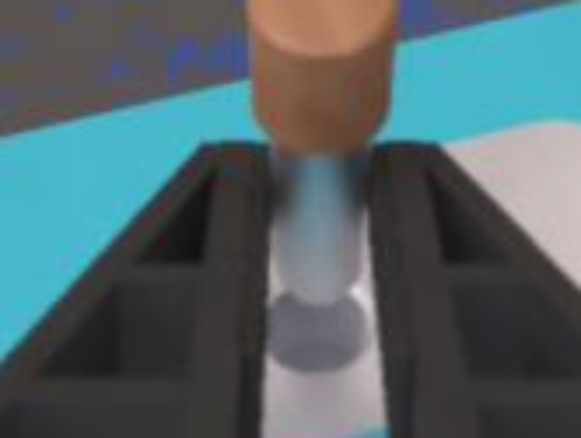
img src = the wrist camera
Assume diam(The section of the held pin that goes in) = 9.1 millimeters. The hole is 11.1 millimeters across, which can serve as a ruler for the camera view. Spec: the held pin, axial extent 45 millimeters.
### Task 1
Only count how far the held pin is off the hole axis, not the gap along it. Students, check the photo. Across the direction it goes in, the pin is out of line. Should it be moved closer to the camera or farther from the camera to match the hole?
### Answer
Farther
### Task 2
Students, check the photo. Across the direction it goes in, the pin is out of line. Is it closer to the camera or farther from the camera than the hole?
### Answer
Closer
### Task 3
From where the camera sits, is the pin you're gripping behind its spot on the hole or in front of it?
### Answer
In front
